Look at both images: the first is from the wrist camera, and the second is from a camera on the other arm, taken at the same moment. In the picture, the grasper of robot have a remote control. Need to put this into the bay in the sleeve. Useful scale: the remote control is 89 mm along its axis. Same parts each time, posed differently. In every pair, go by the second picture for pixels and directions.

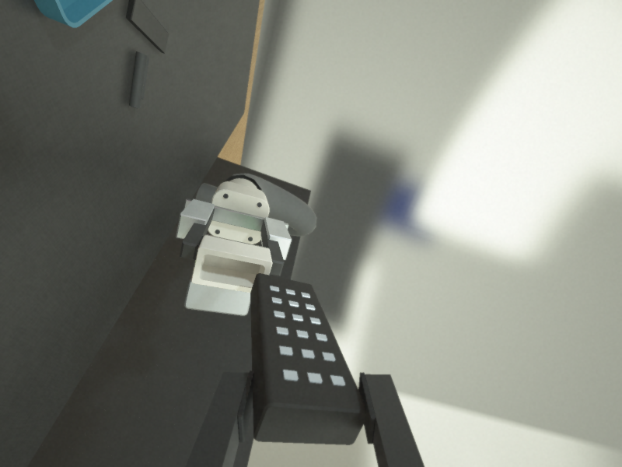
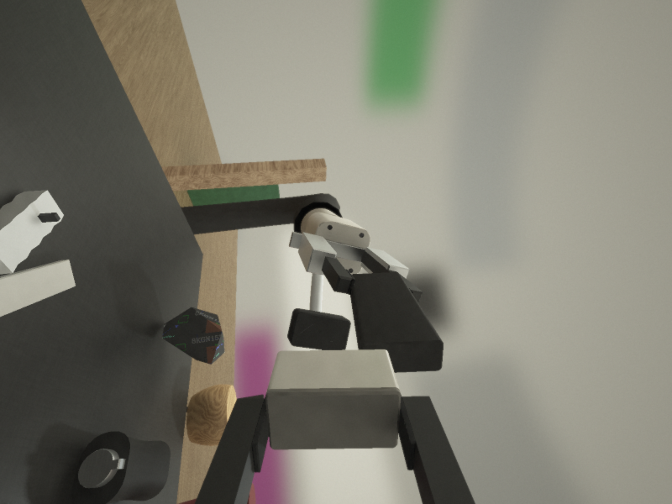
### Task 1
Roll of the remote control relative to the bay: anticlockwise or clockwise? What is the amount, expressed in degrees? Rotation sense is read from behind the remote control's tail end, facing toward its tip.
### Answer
2 degrees clockwise
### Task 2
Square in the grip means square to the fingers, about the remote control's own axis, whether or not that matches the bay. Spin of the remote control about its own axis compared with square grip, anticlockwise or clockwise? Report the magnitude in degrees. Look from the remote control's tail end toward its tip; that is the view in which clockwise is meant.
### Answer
19 degrees clockwise
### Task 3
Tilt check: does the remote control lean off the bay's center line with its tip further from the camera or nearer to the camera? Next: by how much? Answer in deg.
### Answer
0 degrees
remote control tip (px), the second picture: x=402, y=358

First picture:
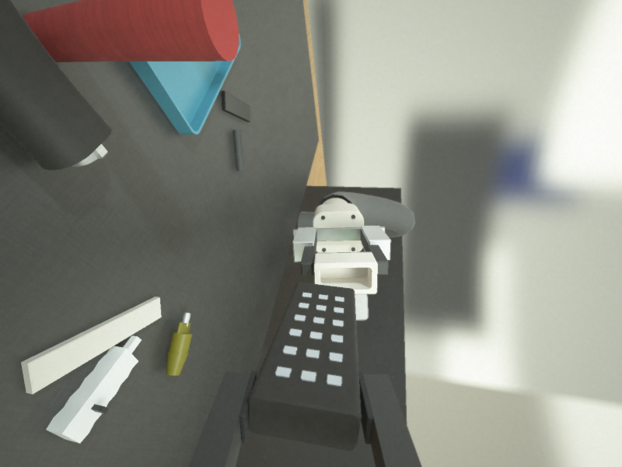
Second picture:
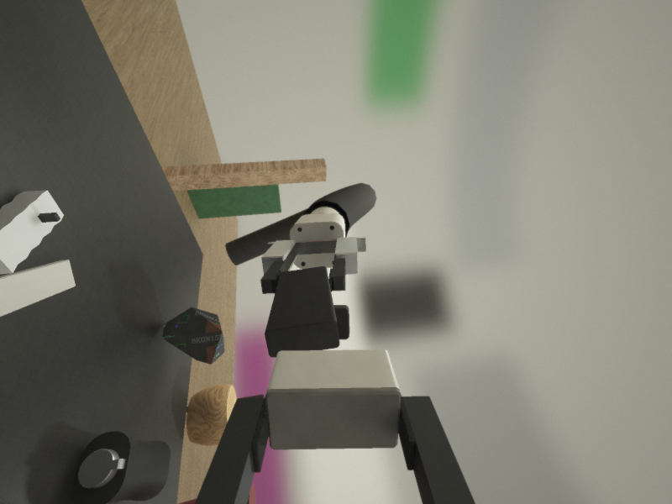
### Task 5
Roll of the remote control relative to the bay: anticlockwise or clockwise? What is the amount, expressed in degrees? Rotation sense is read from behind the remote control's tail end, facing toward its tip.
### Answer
6 degrees clockwise
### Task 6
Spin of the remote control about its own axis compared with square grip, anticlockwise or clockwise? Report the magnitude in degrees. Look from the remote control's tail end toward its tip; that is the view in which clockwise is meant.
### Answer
3 degrees clockwise
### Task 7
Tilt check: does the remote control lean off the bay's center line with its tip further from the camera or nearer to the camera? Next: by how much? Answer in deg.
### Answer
1 degree nearer
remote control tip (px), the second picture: x=302, y=339

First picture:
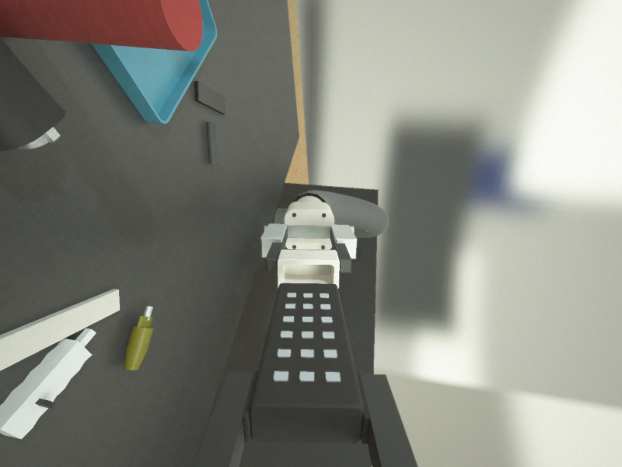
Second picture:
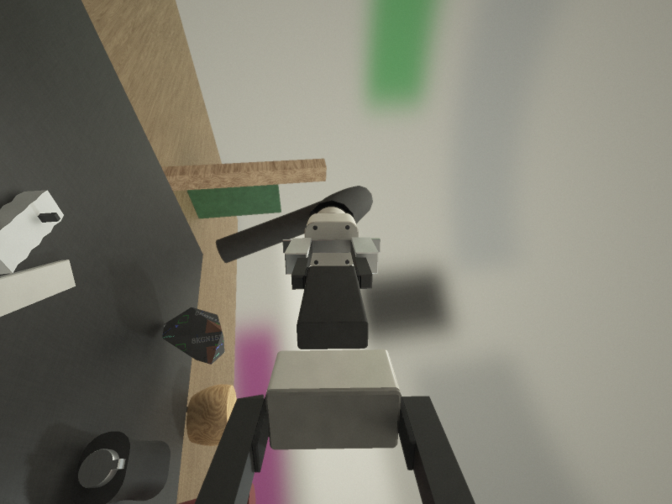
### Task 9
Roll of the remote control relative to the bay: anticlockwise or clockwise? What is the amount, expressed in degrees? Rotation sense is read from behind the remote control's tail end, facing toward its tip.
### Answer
0 degrees
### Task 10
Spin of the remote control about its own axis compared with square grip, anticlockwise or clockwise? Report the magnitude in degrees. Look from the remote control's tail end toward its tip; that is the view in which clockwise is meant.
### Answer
0 degrees
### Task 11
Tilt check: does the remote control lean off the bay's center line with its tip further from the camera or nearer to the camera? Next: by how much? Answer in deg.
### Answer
0 degrees
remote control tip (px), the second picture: x=332, y=336

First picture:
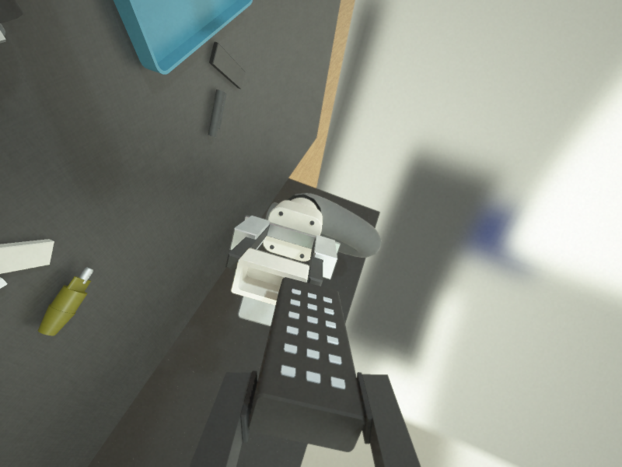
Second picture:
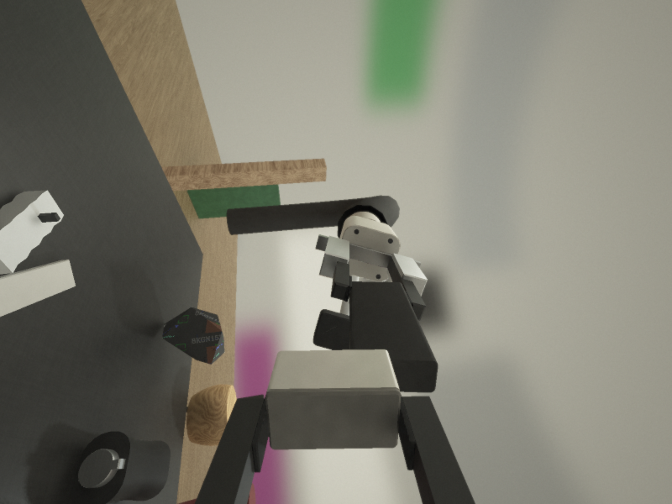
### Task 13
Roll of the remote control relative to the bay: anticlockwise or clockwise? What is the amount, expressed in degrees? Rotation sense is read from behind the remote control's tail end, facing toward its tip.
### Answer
0 degrees
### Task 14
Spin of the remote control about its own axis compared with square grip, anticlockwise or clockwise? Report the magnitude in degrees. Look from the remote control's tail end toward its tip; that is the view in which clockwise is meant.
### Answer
15 degrees clockwise
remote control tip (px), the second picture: x=393, y=377

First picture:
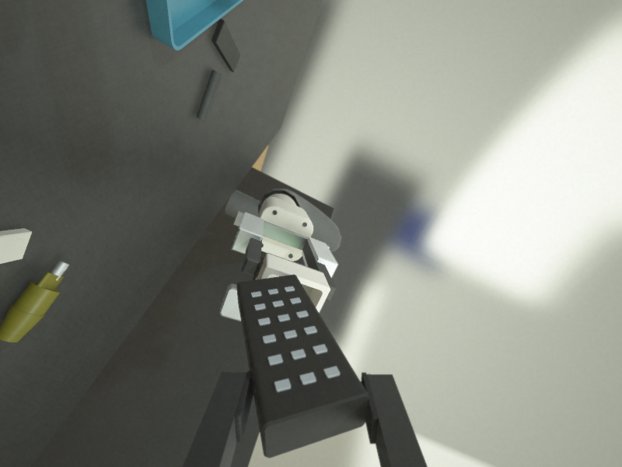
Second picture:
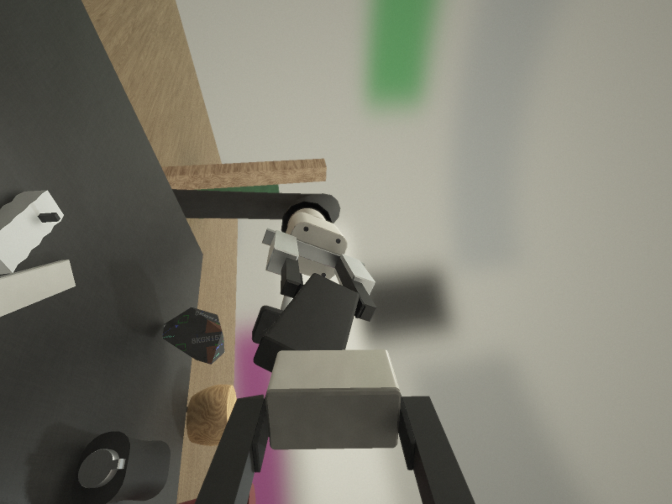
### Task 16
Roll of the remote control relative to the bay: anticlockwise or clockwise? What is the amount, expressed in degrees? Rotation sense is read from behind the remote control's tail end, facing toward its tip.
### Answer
24 degrees anticlockwise
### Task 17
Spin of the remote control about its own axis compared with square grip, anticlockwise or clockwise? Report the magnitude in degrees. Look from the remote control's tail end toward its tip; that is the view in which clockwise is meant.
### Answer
0 degrees
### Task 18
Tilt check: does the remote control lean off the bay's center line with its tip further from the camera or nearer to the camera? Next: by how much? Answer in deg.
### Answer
1 degree nearer
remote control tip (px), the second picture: x=294, y=368
